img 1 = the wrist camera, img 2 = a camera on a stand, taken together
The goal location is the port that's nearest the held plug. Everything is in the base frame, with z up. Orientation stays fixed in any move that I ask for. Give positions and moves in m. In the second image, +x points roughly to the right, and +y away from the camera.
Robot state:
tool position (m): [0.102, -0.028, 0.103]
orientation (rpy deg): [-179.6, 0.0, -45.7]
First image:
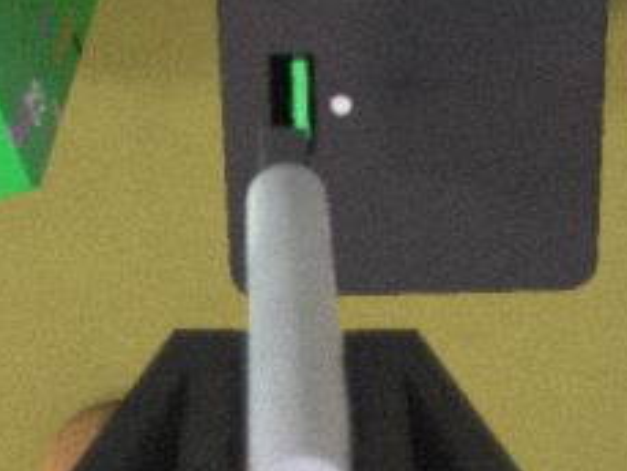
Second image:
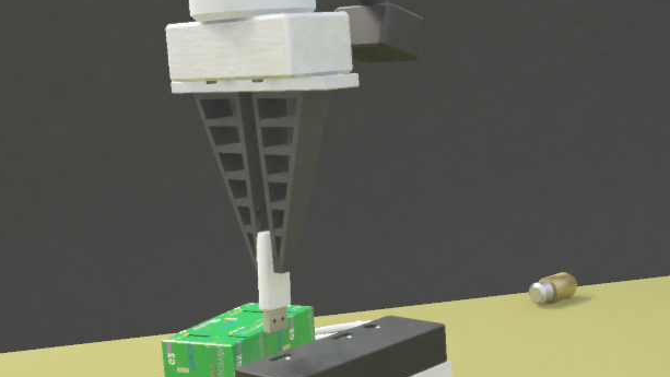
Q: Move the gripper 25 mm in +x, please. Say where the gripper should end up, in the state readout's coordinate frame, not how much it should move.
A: [0.127, -0.028, 0.103]
